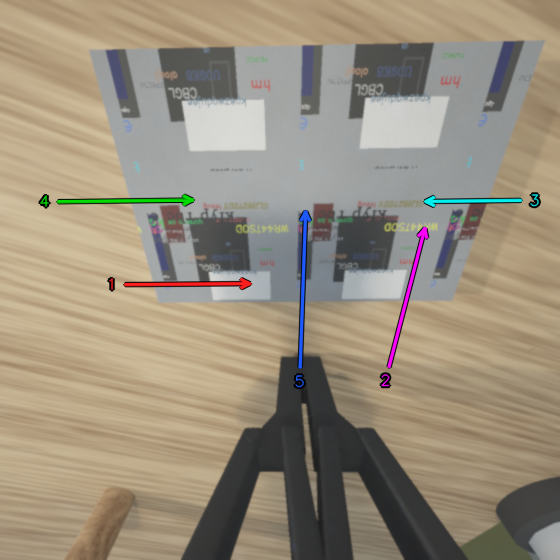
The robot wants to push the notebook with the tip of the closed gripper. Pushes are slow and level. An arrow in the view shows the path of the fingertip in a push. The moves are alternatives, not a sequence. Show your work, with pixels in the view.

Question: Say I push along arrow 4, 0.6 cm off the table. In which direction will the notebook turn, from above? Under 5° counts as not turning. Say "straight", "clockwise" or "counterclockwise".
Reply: Center of mass: (306, 200)
Path: (58, 201) to (192, 200)
Looking along the push, its line passes 0.1 cm left of the center of mass.
That leaves almost no lever to turn it.
Answer: straight

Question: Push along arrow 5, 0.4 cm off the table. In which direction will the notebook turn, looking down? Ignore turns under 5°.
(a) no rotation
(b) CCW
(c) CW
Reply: Center of mass: (306, 200)
Path: (300, 367) to (305, 212)
The line of the push goes through the center of mass.
That leaves almost no lever to turn it.
Answer: a

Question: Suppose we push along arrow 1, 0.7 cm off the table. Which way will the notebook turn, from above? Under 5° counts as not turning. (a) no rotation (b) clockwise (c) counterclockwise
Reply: Center of mass: (306, 200)
Path: (125, 284) to (249, 283)
Looking along the push, its line passes 3.6 cm right of the center of mass.
Pushing on the right turns it counterclockwise.
Answer: c
